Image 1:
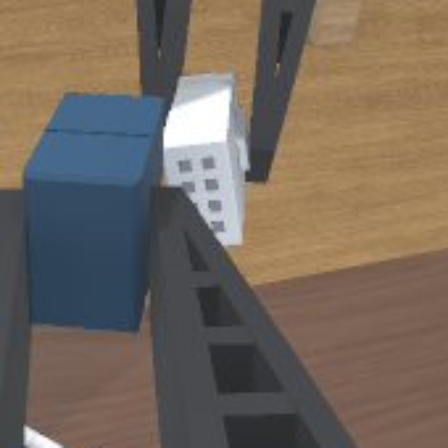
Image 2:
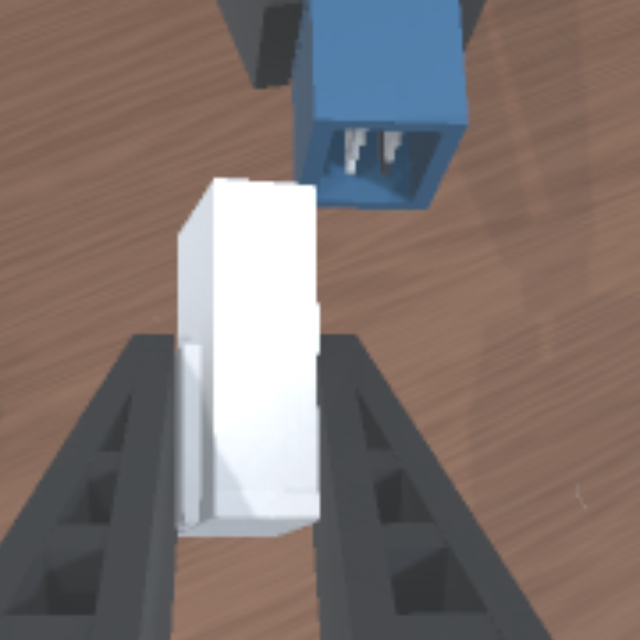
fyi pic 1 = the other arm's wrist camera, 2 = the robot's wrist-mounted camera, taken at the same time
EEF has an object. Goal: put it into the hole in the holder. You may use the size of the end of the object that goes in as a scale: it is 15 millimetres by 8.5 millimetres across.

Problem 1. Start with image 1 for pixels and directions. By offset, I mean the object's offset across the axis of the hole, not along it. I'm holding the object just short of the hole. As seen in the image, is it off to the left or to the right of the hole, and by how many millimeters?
To the right, 11.8 mm

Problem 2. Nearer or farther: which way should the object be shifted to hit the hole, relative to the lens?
Nearer

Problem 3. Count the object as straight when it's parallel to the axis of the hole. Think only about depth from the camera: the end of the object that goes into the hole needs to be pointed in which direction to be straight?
Away from the camera
